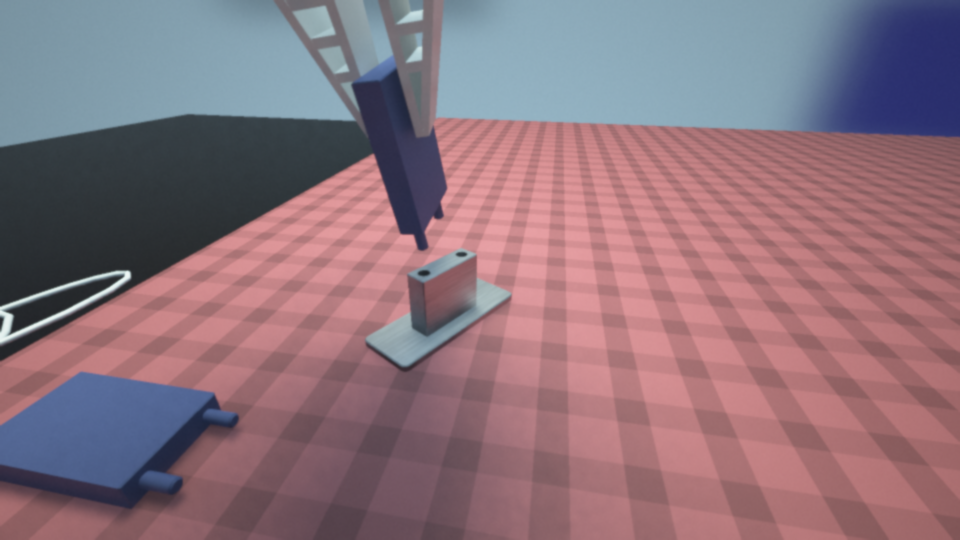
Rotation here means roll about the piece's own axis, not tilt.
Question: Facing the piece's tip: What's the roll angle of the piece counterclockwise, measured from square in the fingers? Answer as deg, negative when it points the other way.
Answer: 9
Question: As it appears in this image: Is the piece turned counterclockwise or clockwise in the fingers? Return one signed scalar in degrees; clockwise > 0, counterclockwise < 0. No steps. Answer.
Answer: 9
